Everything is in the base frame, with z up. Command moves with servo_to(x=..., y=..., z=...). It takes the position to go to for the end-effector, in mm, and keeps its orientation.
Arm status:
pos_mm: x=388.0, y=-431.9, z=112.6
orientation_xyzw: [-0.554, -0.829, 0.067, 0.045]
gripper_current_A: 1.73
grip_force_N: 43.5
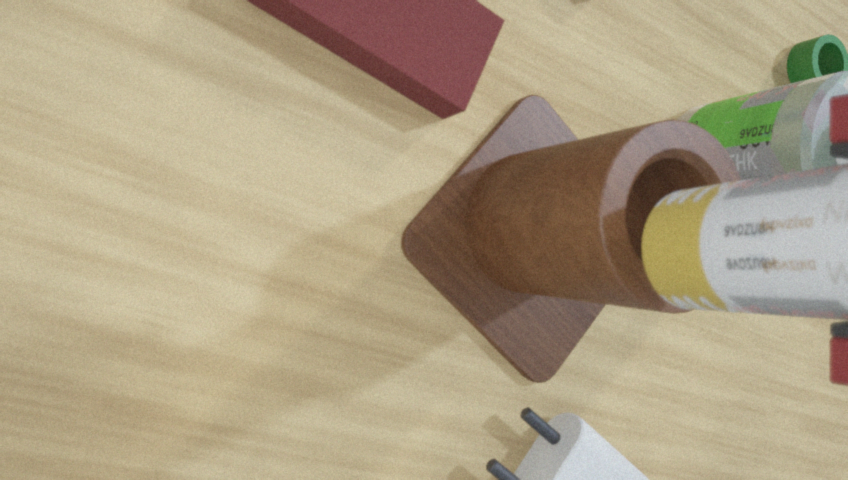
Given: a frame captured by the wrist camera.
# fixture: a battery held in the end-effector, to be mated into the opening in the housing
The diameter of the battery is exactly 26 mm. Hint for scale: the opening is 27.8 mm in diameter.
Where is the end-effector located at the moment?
x=388.0, y=-431.9, z=112.6

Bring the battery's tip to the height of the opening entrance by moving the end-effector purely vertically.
servo_to(x=388.0, y=-431.9, z=104.8)

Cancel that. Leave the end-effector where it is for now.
servo_to(x=388.0, y=-431.9, z=112.6)
